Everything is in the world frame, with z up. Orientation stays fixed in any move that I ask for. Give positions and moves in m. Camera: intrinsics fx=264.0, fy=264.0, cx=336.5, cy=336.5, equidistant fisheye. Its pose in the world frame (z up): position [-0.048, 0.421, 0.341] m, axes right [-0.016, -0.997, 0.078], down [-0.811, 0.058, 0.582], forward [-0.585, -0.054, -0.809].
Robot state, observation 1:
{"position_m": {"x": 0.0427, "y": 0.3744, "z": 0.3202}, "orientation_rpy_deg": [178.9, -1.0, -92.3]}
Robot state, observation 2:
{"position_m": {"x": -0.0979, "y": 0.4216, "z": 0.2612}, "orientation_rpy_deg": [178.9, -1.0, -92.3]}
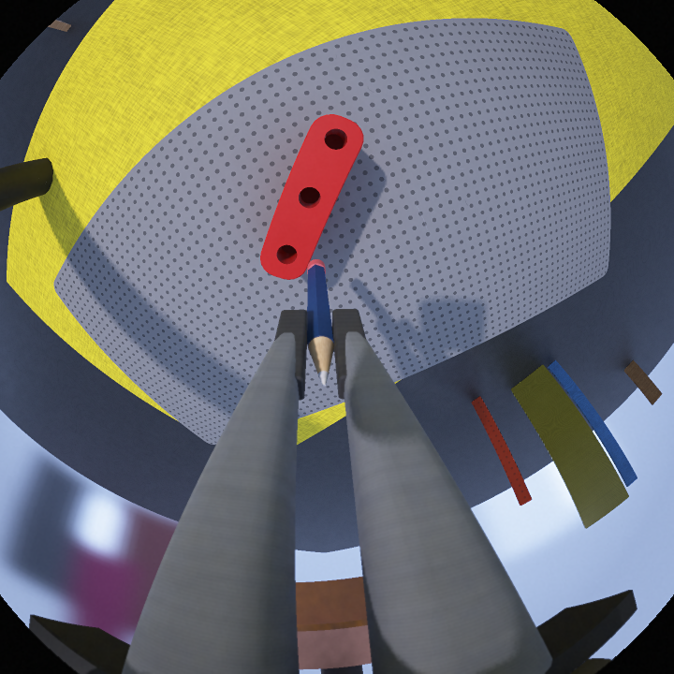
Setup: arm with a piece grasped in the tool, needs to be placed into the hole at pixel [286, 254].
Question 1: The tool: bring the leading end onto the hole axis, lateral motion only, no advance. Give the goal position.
{"x": -0.0938, "y": 0.4390, "z": 0.2612}
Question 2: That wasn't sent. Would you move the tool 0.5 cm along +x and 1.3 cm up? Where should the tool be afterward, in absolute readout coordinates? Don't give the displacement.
{"x": -0.0929, "y": 0.4216, "z": 0.2742}
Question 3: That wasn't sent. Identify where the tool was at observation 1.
{"x": 0.0427, "y": 0.3744, "z": 0.3202}
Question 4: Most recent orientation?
[178.9, -1.0, -92.3]
